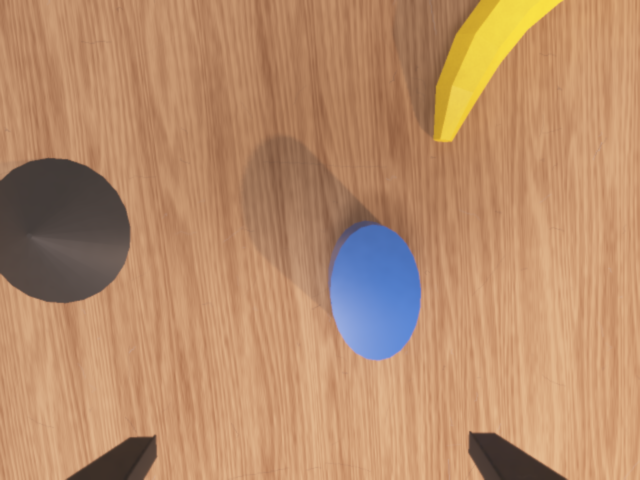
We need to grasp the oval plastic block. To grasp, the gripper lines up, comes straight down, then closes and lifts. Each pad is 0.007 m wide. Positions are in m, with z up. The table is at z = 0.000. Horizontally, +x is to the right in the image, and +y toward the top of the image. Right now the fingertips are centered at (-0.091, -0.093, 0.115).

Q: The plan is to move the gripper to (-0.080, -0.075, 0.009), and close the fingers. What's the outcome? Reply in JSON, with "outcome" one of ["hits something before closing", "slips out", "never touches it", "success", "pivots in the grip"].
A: {"outcome": "success"}

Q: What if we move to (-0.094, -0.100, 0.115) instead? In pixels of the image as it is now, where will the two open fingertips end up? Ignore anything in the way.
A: (147, 467) and (457, 463)

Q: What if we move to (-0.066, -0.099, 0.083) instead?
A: (254, 412) and (504, 409)

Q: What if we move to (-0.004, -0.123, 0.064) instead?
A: (402, 442) and (622, 439)
